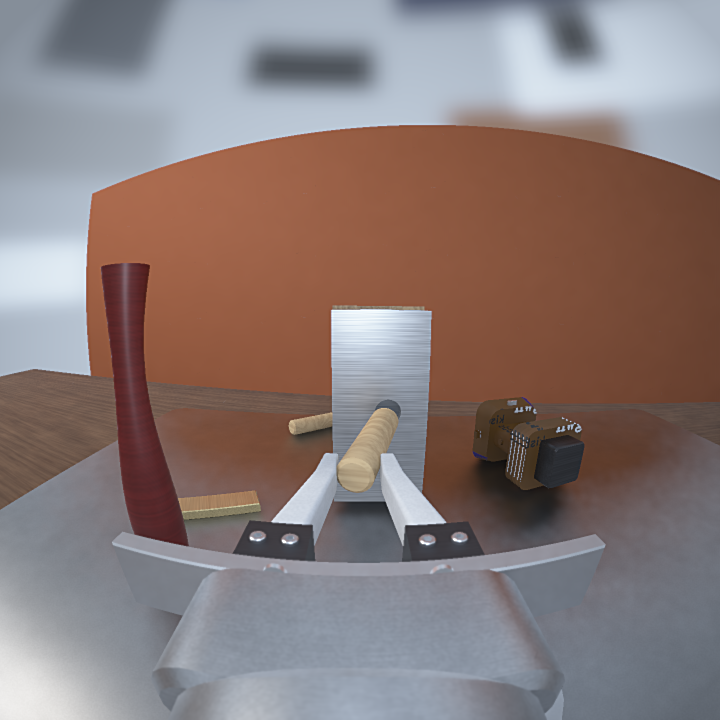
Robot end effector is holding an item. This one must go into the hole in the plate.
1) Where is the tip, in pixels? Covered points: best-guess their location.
(385,420)

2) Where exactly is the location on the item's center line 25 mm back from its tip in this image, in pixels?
(376,436)

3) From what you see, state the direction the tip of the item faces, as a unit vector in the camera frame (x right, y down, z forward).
[0.24, -0.15, 0.96]

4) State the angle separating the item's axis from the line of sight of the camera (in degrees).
21

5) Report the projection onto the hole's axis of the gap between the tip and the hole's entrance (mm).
13

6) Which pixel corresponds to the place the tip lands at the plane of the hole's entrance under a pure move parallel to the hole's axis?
(383,413)

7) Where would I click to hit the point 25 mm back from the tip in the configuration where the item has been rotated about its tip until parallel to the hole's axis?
(388,436)

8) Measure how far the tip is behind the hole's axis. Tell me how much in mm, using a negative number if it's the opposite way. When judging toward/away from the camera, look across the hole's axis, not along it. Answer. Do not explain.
0

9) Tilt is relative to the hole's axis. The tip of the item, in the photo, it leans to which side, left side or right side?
right

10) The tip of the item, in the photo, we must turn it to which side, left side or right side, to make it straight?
left

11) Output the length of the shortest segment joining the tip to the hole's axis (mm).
3
